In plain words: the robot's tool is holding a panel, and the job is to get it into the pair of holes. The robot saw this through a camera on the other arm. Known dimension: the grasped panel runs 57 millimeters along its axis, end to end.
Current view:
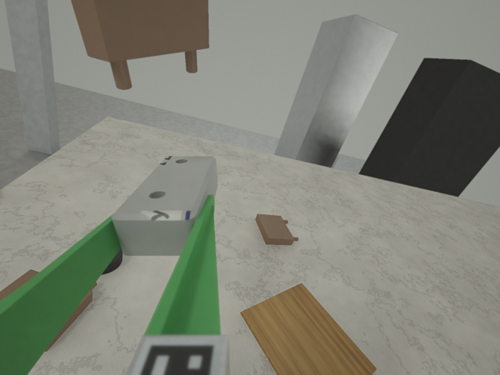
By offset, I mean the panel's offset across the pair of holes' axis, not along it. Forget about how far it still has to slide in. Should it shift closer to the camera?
Yes
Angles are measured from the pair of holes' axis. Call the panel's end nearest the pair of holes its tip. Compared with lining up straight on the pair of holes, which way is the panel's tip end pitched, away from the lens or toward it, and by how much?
Away from the lens, 12°
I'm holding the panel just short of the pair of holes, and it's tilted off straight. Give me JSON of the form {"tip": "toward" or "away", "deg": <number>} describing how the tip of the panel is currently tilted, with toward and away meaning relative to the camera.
{"tip": "away", "deg": 12}
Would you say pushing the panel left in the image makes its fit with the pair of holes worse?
No
